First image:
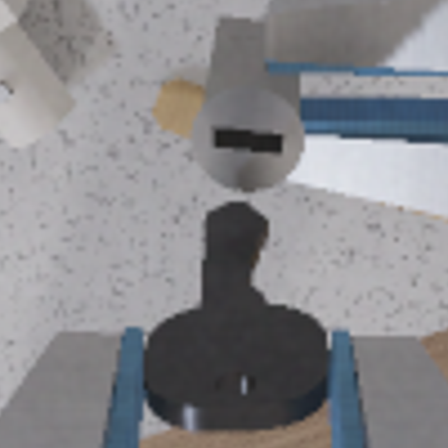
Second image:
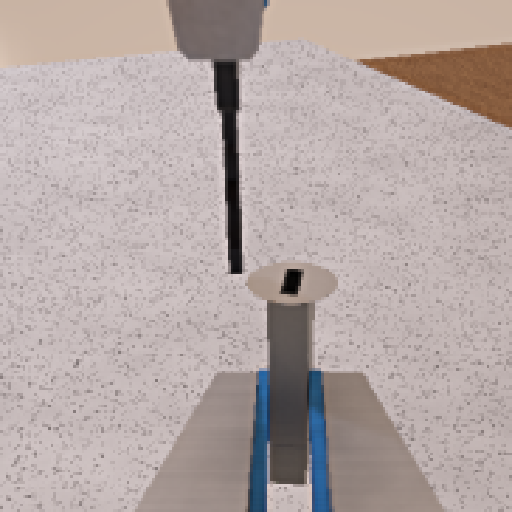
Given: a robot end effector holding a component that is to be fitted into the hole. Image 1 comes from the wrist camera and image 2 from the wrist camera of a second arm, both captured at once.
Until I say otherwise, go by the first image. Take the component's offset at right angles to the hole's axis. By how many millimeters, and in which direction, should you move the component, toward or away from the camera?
8.6 mm toward the camera

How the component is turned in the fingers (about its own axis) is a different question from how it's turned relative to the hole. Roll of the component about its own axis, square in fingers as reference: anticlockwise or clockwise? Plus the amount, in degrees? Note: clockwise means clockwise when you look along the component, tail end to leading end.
anticlockwise, 3.5°

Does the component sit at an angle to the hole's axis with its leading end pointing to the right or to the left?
left

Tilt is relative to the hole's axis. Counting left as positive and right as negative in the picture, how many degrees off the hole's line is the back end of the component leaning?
-2.4°

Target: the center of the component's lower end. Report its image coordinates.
(238,208)

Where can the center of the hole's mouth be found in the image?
(247,140)

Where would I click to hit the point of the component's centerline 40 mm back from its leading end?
(236,393)

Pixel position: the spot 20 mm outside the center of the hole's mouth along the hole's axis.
(240,216)

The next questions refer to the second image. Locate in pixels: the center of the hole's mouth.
(292,282)

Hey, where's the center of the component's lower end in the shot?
(236,270)

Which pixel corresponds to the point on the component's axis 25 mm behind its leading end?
(229,106)

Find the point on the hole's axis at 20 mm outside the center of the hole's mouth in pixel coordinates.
(292,153)

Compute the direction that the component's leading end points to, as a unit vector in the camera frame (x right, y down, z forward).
[0.00, 0.83, 0.56]

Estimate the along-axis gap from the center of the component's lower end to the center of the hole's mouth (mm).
1.4 mm

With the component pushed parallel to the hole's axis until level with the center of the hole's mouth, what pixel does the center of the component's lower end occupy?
(236,278)

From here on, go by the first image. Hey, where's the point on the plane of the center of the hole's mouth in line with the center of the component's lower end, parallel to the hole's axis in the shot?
(238,202)

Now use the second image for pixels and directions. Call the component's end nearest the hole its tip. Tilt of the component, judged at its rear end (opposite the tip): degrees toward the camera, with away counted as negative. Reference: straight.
2.4°

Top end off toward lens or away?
toward
